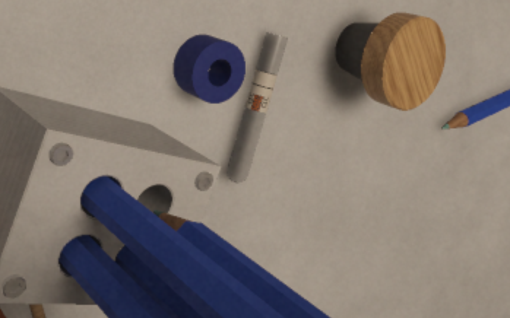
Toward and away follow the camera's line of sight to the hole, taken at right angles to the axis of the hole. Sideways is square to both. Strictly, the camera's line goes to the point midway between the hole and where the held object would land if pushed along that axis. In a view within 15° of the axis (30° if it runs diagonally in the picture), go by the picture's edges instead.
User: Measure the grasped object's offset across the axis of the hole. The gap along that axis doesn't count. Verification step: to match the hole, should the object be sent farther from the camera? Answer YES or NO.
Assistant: YES

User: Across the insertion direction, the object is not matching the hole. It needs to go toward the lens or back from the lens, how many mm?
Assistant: Back from the lens, 5.4 mm.
